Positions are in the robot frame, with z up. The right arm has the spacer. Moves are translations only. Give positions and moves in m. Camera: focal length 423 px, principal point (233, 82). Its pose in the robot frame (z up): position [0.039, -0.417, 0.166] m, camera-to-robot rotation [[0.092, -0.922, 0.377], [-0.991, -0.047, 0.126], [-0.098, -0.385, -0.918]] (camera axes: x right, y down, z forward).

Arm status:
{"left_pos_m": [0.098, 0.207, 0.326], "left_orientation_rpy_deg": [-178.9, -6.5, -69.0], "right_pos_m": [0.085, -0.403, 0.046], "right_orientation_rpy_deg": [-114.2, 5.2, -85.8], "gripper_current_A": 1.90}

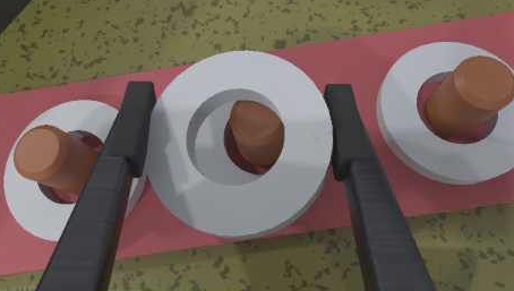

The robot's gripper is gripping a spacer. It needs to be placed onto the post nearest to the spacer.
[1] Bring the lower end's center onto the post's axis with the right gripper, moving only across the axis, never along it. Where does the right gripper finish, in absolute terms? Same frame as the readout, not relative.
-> [0.096, -0.407, 0.046]

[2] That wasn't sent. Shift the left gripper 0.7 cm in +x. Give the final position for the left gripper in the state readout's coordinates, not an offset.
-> [0.105, 0.207, 0.326]
